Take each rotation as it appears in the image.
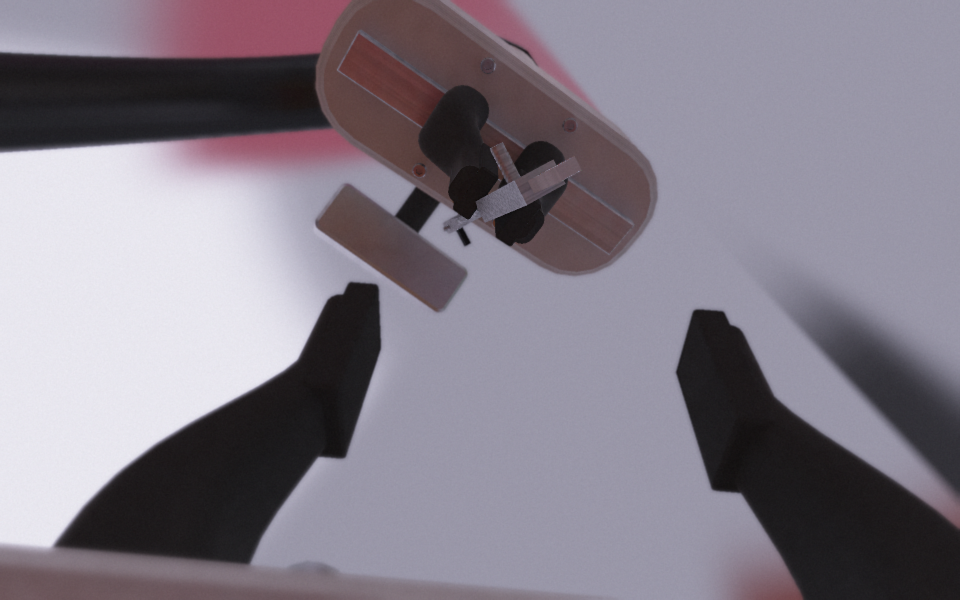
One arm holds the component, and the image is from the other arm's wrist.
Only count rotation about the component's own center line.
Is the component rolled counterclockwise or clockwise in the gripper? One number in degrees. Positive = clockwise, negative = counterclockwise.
30
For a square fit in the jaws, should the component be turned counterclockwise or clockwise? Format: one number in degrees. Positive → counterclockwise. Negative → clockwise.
30
